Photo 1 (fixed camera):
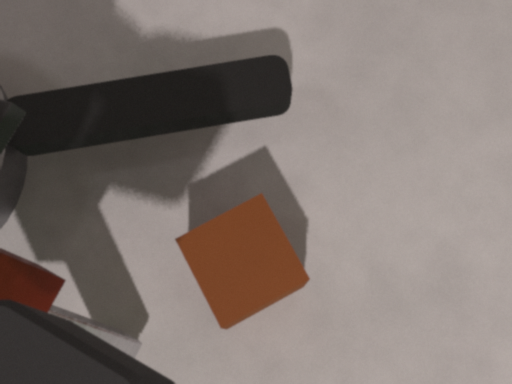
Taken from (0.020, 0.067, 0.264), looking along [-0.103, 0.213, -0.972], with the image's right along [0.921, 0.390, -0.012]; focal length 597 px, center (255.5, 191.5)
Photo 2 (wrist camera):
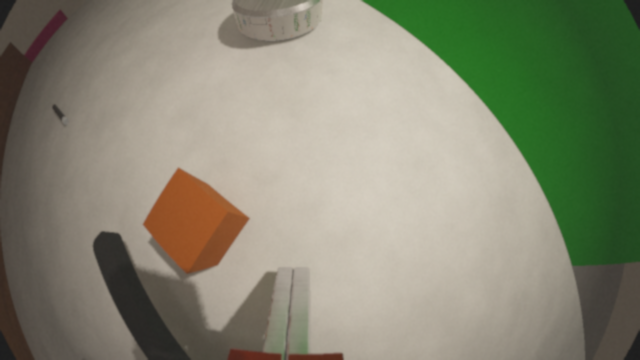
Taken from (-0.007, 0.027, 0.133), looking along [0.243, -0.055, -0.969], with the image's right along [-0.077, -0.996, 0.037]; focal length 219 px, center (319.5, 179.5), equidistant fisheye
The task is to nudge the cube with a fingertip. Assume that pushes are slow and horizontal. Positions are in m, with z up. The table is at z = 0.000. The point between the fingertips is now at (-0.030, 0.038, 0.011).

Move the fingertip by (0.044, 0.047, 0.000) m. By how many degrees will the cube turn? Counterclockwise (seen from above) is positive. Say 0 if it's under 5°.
29
